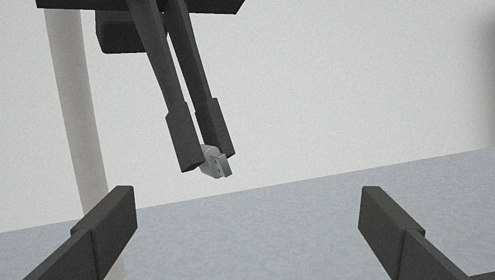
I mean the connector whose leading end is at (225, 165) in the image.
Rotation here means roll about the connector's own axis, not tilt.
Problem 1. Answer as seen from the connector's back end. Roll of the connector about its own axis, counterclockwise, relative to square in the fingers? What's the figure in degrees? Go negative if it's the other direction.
-13

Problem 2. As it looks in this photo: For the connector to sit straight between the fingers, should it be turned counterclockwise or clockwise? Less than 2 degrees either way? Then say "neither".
clockwise

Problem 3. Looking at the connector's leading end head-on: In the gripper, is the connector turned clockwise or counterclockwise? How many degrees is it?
counterclockwise, 13 degrees

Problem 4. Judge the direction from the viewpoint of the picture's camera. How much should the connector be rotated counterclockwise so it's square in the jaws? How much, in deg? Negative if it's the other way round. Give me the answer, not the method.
-13
